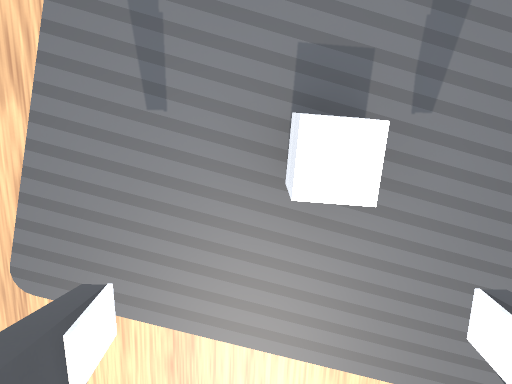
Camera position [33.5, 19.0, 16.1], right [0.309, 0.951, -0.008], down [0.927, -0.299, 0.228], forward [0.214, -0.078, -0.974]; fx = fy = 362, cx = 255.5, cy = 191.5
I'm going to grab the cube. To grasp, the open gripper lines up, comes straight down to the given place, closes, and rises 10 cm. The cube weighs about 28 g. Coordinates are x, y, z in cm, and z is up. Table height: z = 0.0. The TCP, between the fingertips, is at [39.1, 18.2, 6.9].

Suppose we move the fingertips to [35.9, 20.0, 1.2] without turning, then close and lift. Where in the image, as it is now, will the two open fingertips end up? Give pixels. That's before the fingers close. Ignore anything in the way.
[178, 153] and [421, 156]

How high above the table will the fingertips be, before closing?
1.2 cm

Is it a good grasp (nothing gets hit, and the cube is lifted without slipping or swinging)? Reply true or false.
true
